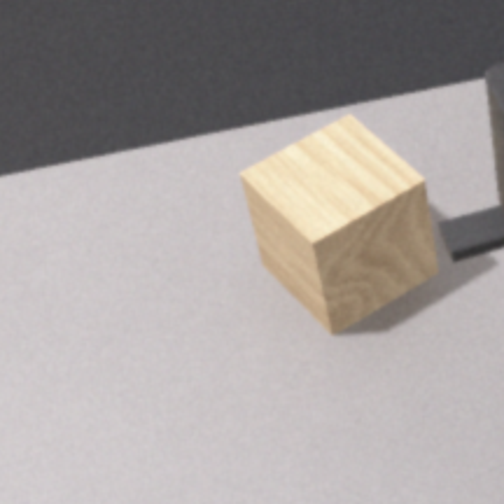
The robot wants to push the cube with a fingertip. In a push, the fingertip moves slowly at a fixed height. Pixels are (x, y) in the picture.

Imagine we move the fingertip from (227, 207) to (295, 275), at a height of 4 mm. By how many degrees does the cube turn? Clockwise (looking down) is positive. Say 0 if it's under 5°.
-18
